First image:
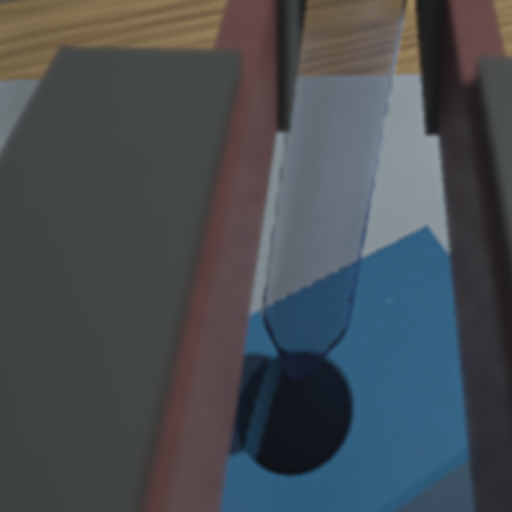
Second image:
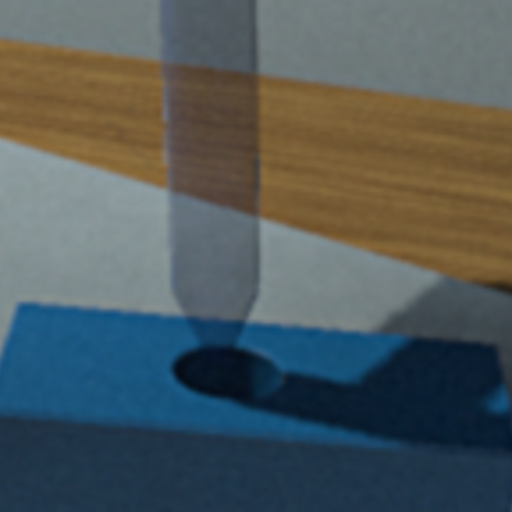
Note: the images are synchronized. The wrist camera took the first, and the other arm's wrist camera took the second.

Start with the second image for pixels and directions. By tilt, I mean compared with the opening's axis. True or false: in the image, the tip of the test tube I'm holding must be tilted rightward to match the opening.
False
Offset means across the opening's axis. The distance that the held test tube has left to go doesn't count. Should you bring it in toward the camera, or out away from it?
Out away from it
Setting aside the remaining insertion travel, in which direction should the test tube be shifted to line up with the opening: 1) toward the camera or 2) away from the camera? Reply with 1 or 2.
2
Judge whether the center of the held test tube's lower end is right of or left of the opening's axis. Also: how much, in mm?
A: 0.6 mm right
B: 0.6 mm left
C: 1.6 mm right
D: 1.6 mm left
D
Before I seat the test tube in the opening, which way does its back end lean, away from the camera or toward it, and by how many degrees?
Away from the camera, by 3.2 degrees.
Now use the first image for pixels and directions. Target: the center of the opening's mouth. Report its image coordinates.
(294, 407)
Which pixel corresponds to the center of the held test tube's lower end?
(297, 368)
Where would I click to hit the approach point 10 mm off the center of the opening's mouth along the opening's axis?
(294, 355)
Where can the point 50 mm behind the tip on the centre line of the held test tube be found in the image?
(342, 77)
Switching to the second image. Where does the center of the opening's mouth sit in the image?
(228, 370)
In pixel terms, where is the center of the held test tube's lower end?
(217, 359)
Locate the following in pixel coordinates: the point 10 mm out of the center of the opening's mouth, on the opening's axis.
(233, 310)
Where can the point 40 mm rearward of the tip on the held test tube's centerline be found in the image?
(210, 85)
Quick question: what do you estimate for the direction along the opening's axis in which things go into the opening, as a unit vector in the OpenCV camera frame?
[-0.09, 0.85, 0.52]
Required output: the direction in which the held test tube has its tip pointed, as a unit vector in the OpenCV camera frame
[0.01, 0.88, 0.47]
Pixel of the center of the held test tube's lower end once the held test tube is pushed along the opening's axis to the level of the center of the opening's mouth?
(216, 378)
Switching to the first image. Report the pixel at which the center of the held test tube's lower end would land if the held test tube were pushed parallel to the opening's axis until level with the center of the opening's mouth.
(297, 385)
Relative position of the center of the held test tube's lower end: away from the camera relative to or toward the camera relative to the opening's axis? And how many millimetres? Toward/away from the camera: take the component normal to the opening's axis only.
away, 3.0 mm
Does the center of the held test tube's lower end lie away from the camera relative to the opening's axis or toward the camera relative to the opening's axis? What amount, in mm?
away, 3.0 mm
